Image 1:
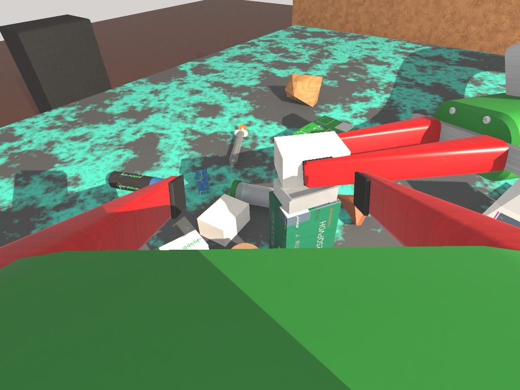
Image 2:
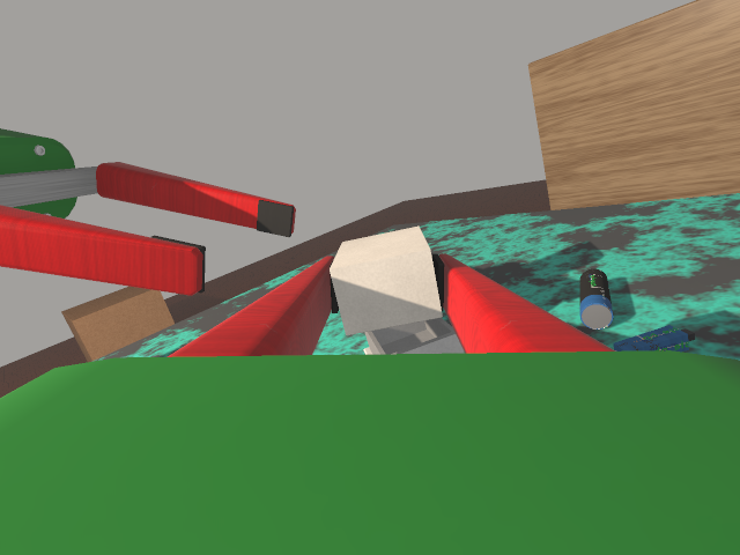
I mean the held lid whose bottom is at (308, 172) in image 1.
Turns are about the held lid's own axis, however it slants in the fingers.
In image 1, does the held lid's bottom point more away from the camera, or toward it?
away
